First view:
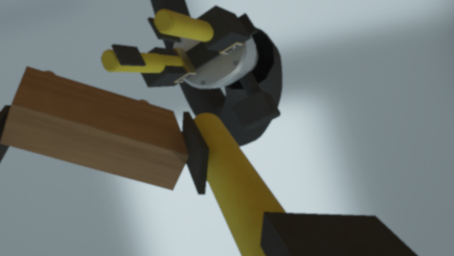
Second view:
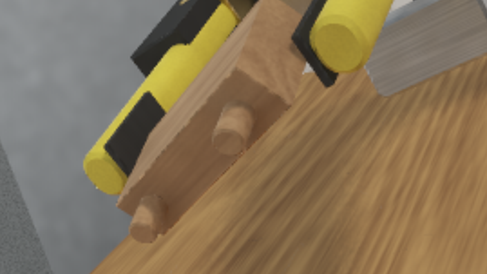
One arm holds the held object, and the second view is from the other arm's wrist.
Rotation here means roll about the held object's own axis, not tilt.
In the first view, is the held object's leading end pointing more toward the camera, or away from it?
Away
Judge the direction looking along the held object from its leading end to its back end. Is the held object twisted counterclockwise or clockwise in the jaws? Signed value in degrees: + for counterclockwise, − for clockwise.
17
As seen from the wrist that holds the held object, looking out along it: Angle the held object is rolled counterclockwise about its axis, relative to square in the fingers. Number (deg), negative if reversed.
-17
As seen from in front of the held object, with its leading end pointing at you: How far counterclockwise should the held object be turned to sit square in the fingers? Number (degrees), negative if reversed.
-17
